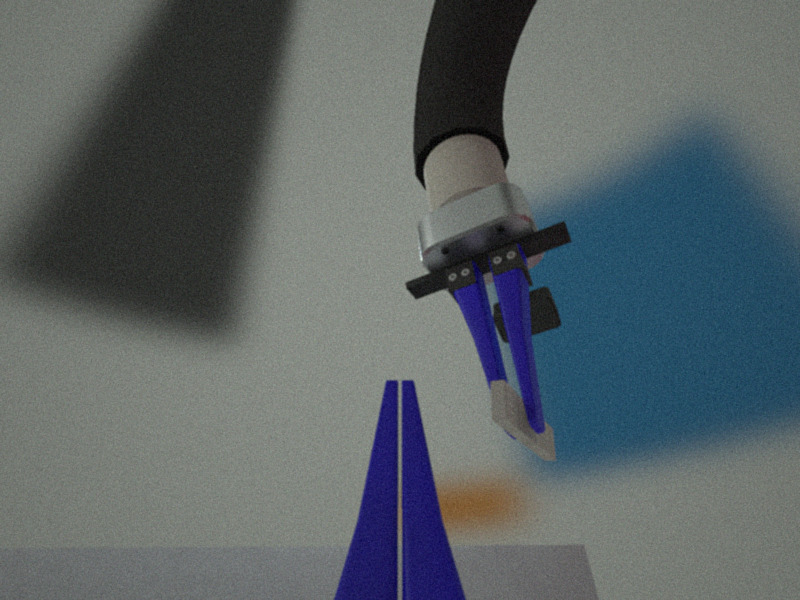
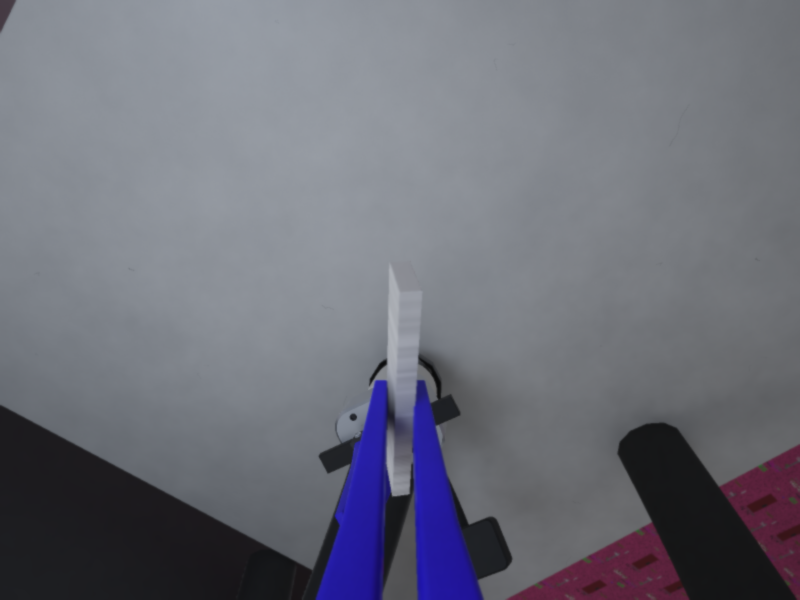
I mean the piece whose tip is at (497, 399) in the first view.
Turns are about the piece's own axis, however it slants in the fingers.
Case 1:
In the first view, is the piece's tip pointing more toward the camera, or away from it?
toward

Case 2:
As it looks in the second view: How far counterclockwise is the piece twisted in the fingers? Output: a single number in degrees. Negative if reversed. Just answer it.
10

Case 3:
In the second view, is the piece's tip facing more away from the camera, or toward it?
away

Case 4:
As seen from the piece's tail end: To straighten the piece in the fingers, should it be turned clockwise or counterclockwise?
clockwise
